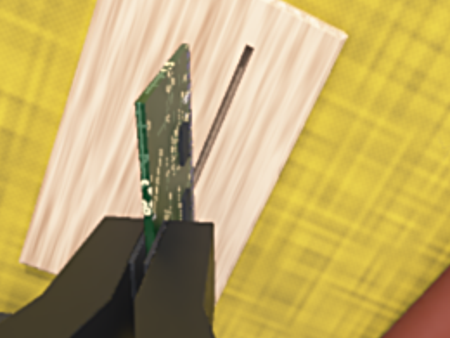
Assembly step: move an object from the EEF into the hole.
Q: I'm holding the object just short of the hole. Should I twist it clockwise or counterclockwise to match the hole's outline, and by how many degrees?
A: Clockwise, 23 degrees.

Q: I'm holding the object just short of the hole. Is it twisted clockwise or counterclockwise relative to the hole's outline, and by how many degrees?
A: Counterclockwise, 23 degrees.

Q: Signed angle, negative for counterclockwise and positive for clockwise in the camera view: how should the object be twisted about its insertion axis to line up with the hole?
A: 23°

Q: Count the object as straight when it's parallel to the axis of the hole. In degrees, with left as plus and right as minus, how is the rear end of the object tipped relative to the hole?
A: +7°

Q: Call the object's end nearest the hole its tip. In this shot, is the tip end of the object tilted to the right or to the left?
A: It's tilted to the right.

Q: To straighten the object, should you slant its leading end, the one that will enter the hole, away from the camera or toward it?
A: away

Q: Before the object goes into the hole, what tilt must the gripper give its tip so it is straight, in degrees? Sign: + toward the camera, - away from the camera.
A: -3°

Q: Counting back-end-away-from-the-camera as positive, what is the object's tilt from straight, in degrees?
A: 3 degrees
